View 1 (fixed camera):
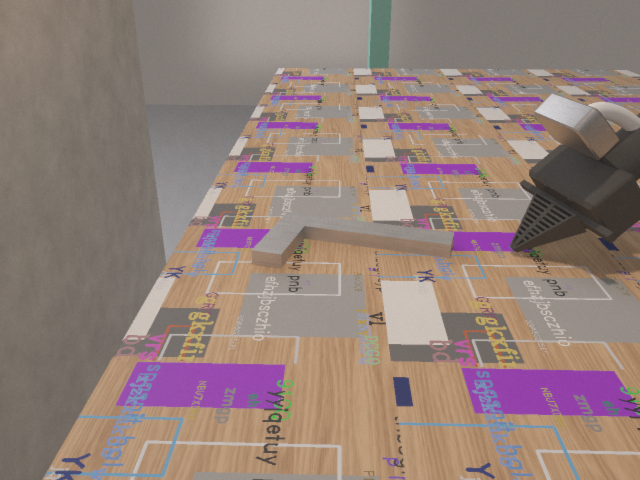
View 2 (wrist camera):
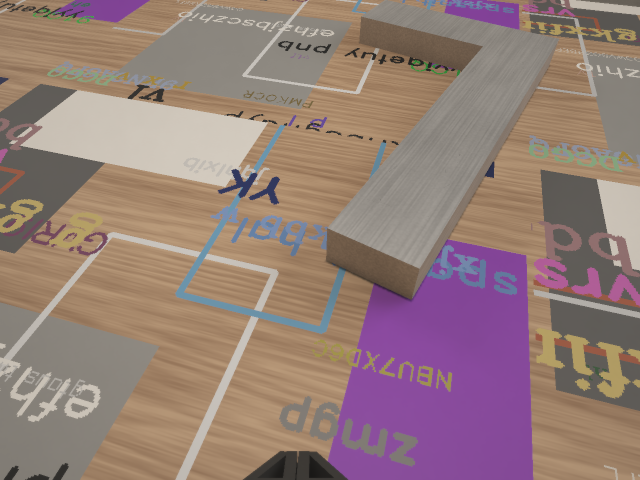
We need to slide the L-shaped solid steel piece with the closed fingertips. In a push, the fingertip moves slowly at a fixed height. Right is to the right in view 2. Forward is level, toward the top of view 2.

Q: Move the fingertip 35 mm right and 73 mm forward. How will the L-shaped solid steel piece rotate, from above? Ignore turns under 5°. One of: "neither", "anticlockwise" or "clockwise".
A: neither
